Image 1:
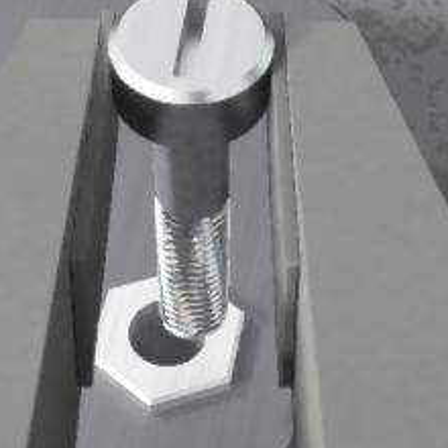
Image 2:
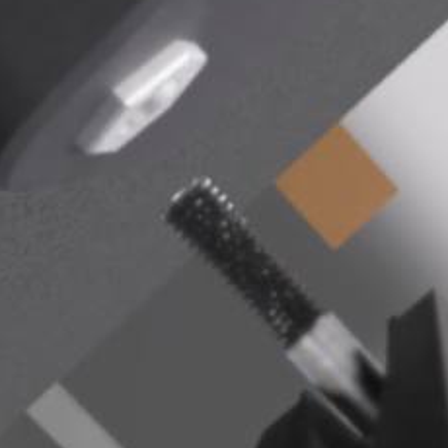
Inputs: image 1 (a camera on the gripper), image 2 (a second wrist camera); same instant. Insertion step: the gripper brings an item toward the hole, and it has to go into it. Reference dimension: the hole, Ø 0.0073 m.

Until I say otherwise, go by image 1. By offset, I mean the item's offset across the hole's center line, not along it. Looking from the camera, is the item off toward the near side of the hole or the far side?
Near side

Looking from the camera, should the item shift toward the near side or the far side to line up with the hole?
Far side

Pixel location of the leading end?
[193, 311]

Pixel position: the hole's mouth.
[167, 332]

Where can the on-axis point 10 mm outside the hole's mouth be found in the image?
[165, 269]

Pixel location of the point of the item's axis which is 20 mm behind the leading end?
[192, 165]

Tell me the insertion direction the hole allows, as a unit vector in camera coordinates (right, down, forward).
[-0.02, 0.66, 0.75]

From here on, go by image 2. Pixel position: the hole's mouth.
[150, 106]

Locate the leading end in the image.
[181, 195]

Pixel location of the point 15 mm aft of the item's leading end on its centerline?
[293, 316]

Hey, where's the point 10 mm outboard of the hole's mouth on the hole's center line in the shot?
[225, 189]

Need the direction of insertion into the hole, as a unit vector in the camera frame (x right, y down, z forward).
[-0.66, -0.73, -0.18]

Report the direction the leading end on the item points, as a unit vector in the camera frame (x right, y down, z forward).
[-0.66, -0.73, -0.18]

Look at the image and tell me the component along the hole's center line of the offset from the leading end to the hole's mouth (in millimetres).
7.9

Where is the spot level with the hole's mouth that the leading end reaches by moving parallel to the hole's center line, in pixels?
[120, 129]

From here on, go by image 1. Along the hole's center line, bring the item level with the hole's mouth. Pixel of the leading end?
[194, 360]

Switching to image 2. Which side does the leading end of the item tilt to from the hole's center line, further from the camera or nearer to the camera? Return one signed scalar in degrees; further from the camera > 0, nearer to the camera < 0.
0
